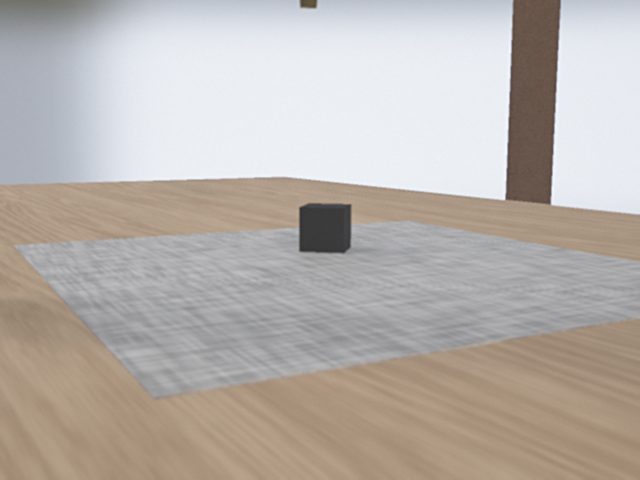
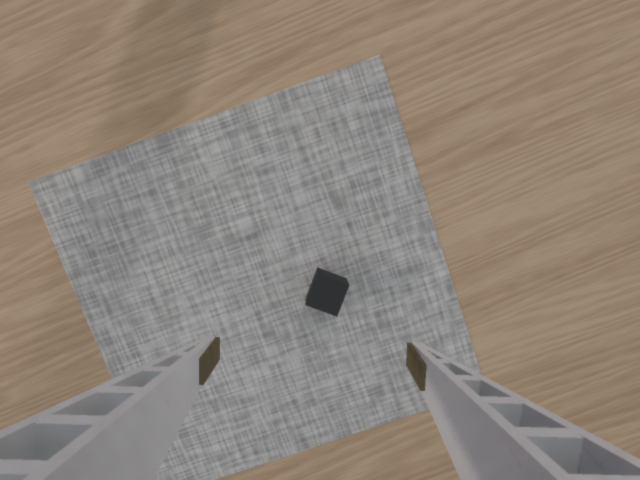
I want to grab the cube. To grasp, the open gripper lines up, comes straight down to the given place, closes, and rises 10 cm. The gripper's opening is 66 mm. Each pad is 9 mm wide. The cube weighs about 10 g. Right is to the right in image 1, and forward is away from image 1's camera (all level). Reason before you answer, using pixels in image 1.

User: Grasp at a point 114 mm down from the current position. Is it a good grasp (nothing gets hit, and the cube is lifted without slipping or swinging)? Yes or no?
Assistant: Open fingertips: (308, 225) and (324, 243)
Their height above the table: 9 mm
Way in: clear.
The fingers overlap it by 13 mm from their tips.
Width at the pads: 24 mm
Once gripped, the pads press on it about 5° from head-on.
Weight: about 10 g
Center of mass: (325, 227), 7 mm horizontally from the middle of where it's gripped
The pads can hold that.
Answer: Yes
